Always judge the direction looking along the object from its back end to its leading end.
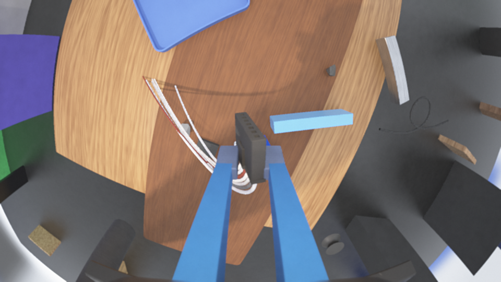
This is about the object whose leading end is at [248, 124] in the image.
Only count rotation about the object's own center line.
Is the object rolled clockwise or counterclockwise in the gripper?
clockwise
